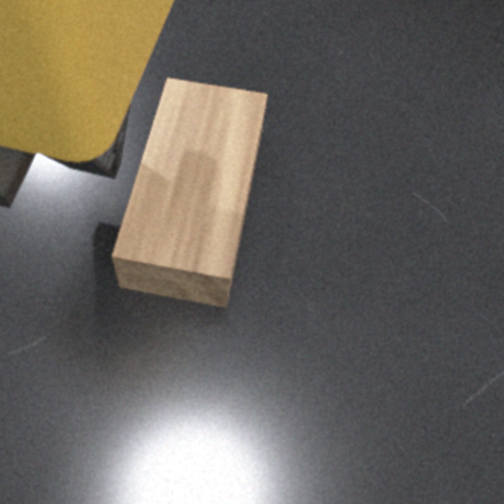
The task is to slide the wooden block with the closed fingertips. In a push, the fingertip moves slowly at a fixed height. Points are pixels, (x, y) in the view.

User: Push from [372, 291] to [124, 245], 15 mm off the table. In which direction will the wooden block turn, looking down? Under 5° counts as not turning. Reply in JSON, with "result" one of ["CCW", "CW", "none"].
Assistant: {"result": "CW"}
